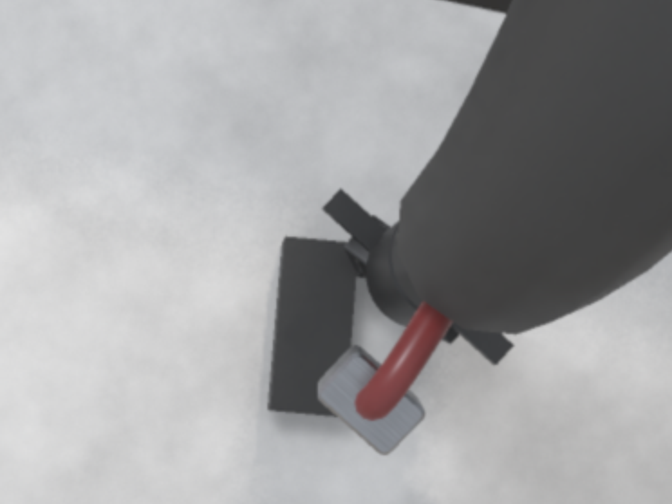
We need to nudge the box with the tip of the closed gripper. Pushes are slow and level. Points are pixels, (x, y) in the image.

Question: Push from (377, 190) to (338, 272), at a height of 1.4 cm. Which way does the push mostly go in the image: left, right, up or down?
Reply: down

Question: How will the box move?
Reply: It slides along with almost no turn.
